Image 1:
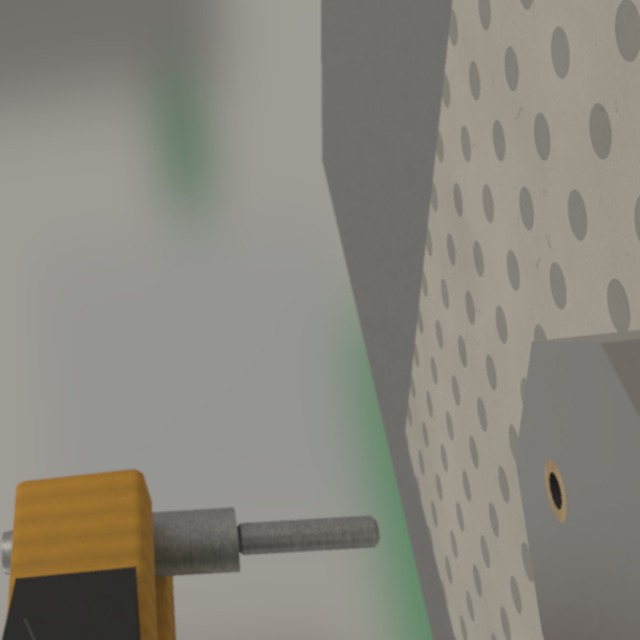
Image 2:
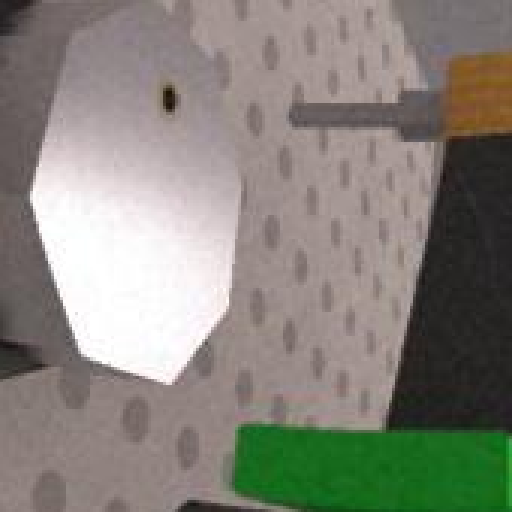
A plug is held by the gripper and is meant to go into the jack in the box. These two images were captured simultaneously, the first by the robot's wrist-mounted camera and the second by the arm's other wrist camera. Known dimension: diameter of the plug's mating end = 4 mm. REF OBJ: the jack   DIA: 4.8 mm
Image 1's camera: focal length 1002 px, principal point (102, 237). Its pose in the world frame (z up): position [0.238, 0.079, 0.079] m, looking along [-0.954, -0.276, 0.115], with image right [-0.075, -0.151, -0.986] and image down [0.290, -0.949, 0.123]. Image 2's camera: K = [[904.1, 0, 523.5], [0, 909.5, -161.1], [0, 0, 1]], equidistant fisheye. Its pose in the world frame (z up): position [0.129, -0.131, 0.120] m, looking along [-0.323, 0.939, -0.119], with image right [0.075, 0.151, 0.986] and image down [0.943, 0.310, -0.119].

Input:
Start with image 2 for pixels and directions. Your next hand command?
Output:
Swing the plug's tail end 3 degrees up in the image and 3 degrees towards the camera, pivoting on its tip. Shift the plug 3.0 mm up in the image and 1.7 mm away from the camera. Then slide it straight in.
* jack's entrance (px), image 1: (555, 490)
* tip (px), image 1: (377, 531)
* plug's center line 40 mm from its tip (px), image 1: (68, 549)
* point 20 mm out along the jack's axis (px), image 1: (397, 505)
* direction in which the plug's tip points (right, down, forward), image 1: [1.00, -0.08, -0.06]
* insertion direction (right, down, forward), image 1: [0.99, -0.12, -0.11]
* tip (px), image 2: (291, 115)
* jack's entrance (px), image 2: (168, 99)
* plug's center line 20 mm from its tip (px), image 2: (415, 115)
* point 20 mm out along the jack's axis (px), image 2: (275, 96)
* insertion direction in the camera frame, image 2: [-0.99, 0.12, 0.12]
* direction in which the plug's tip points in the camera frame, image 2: [-1.00, 0.06, 0.08]
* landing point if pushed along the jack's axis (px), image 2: (164, 117)
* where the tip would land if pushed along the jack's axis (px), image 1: (564, 514)
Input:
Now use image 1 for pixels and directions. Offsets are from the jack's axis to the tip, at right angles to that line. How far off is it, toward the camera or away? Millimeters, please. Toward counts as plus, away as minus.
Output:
+1.7 mm
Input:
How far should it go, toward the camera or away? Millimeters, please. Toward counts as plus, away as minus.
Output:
-1.7 mm
